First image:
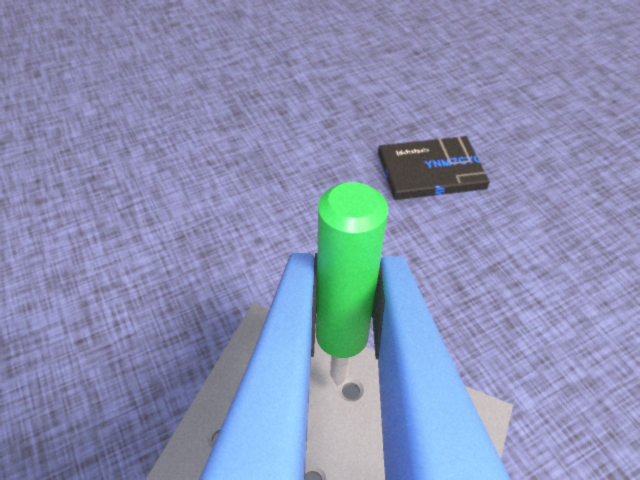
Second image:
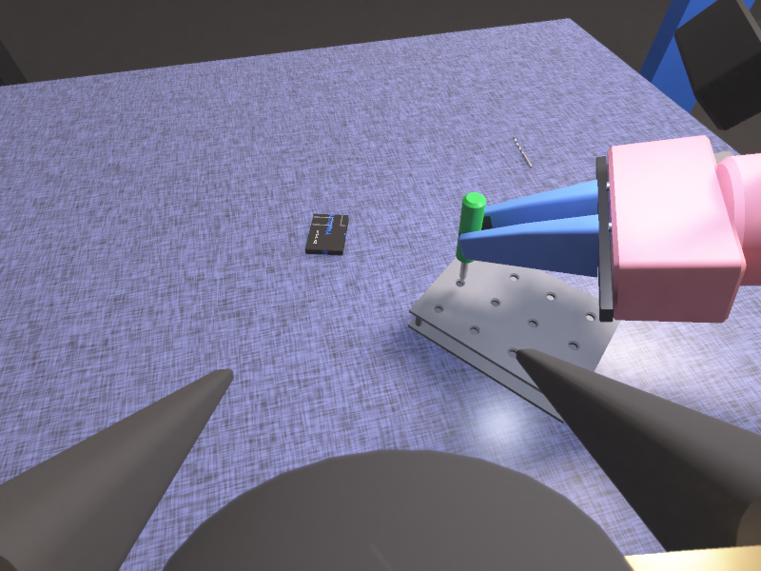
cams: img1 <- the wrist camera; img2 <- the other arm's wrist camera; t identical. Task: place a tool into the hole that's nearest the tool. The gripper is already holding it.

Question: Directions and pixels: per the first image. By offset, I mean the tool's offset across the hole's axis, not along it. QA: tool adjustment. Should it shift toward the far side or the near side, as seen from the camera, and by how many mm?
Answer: Far side, 2.0 mm

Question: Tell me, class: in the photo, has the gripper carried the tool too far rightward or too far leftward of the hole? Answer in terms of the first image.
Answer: It has carried it too far leftward.

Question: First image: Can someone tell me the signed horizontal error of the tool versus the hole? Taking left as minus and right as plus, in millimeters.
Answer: -4.2 mm

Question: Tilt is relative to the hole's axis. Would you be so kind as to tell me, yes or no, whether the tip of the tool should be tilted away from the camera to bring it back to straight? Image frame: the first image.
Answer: Yes

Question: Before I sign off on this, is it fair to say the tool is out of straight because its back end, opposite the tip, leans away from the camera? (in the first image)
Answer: Yes
